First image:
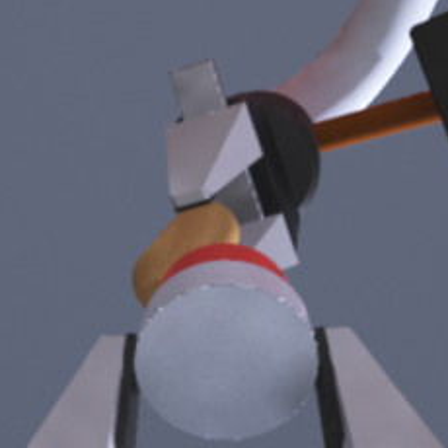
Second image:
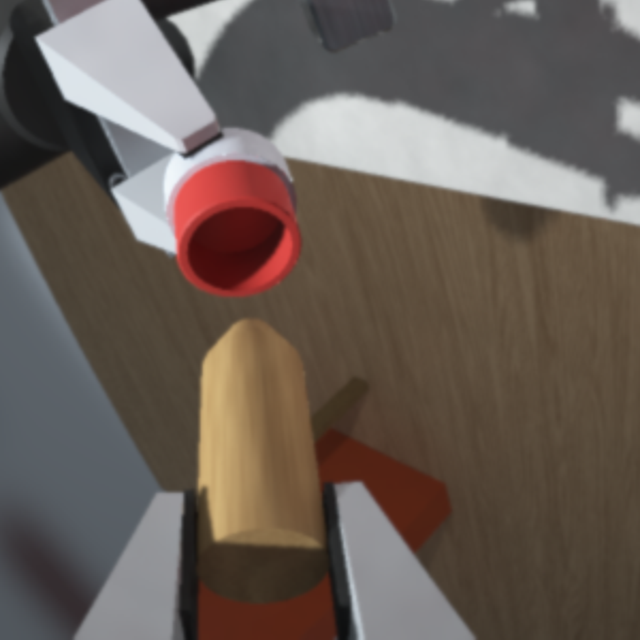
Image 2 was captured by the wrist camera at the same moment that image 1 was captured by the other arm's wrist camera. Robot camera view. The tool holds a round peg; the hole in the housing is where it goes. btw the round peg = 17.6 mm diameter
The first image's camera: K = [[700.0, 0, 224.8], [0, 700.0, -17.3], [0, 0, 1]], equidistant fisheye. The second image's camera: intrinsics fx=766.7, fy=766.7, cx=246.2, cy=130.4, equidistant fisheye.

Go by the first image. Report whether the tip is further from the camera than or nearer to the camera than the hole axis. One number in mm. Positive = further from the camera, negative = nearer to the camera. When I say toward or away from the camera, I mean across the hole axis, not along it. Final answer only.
5
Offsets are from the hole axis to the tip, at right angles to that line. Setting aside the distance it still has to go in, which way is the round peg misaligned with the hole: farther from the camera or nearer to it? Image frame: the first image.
Farther
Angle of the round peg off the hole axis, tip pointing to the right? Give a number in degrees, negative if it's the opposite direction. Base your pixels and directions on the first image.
-9
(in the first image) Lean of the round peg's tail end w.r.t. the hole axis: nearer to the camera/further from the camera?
further
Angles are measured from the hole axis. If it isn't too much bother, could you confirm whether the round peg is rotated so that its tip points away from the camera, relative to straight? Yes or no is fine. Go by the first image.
No
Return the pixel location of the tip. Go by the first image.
(162, 299)
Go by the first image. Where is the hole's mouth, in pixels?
(224, 304)
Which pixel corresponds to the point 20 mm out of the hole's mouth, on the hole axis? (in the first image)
(222, 266)
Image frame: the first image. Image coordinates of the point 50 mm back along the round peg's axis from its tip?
(204, 235)
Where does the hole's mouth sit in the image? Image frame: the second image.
(239, 250)
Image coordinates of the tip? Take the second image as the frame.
(250, 336)
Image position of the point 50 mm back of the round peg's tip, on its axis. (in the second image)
(262, 549)
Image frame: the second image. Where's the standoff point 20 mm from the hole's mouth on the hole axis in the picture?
(253, 321)
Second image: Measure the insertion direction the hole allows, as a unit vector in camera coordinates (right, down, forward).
[-0.12, -0.47, 0.87]
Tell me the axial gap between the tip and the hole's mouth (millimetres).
11 mm
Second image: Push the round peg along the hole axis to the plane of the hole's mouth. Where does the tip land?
(243, 299)
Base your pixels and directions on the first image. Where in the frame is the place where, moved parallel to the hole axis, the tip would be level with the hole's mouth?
(157, 321)
